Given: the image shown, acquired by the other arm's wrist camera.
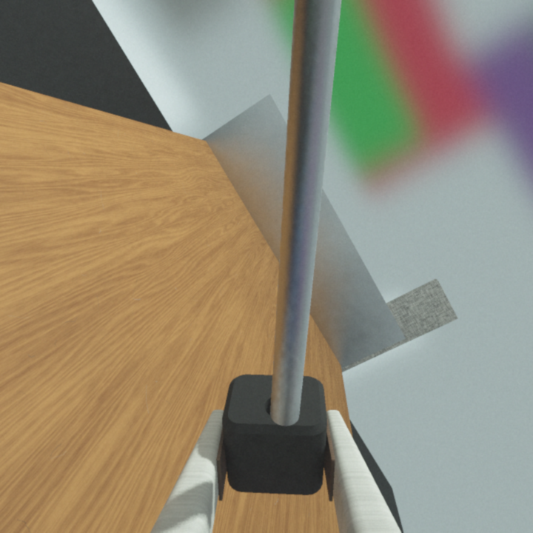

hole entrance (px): (279, 406)
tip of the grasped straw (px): (284, 414)
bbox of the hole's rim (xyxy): [264, 395, 293, 417]
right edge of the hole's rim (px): (293, 406)
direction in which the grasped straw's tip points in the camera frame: [-0.04, 0.91, 0.42]
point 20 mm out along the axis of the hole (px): (278, 360)
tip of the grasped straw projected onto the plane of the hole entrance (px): (284, 431)
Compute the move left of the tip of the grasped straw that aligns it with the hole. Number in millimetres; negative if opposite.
2
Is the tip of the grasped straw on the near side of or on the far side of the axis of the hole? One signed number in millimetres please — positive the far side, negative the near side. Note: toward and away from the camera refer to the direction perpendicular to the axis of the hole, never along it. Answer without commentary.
-11
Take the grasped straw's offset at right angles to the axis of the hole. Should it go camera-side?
No.
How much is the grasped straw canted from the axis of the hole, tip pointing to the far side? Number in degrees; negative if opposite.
-1
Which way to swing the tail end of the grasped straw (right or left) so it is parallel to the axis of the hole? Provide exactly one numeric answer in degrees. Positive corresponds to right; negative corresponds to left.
-3
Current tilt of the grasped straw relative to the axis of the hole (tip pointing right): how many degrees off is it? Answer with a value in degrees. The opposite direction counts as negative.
-3
